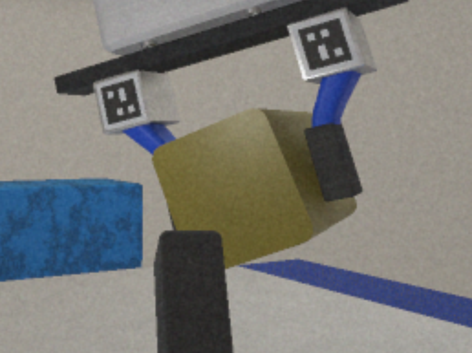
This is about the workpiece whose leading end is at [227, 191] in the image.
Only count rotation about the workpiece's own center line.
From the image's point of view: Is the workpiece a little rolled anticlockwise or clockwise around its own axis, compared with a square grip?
Anticlockwise
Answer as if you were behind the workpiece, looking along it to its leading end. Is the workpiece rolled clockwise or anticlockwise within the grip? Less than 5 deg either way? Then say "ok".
Clockwise
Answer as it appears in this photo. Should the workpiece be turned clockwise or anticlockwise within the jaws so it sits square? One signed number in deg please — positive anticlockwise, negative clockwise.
-7.9
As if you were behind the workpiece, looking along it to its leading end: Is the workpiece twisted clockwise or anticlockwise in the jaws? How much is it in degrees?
Clockwise, 7.9 deg
